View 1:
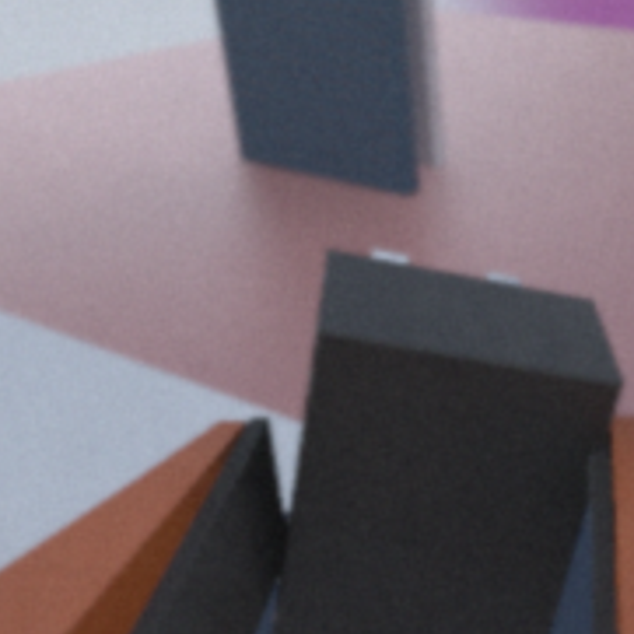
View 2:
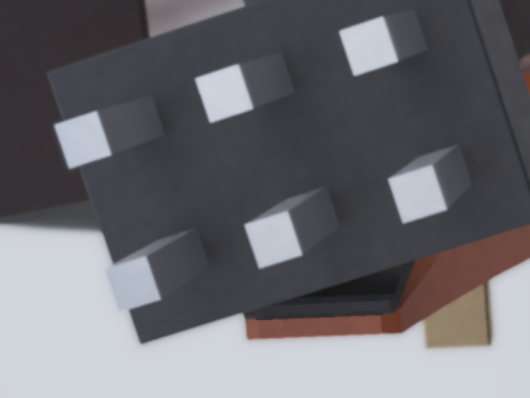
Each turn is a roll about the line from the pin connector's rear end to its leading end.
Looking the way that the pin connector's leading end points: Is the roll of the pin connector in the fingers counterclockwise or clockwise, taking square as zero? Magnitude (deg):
Clockwise, 15°
